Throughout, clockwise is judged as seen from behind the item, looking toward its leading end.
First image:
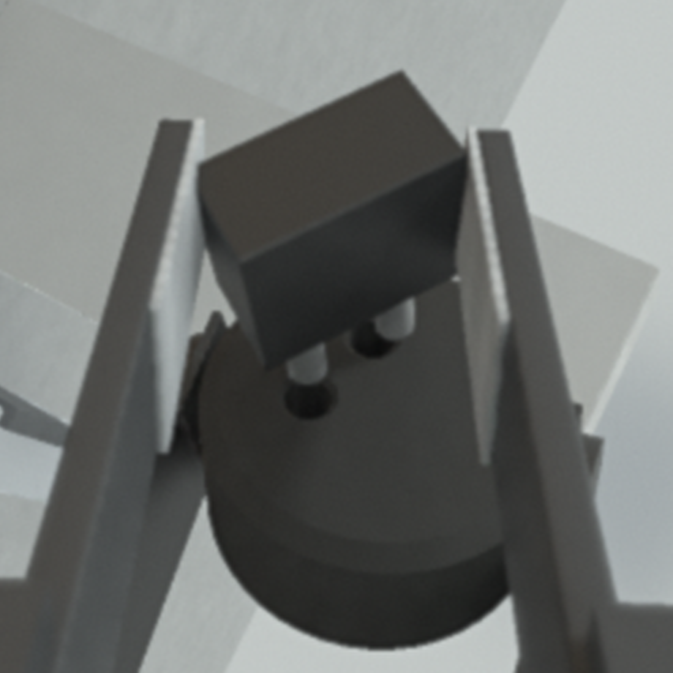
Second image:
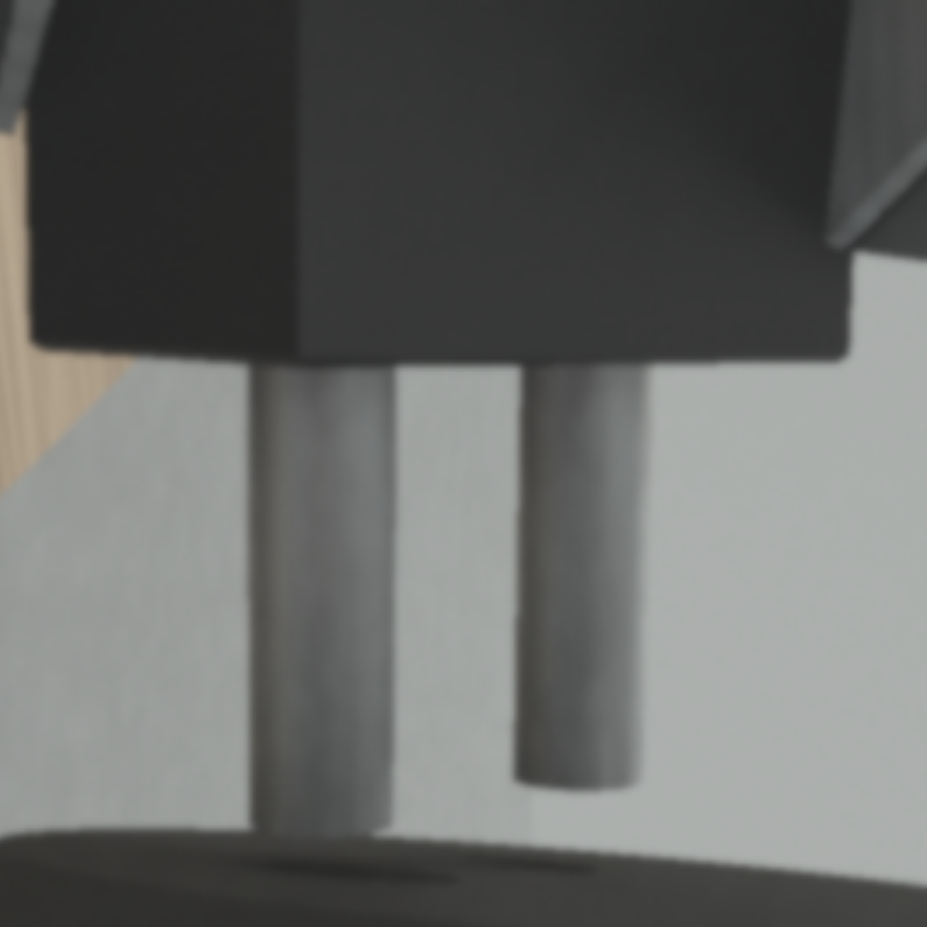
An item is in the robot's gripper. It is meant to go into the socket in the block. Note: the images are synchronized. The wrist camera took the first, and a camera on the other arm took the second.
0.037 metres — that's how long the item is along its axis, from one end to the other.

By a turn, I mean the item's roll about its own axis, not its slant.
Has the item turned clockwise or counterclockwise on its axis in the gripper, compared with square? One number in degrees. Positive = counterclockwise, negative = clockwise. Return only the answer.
29
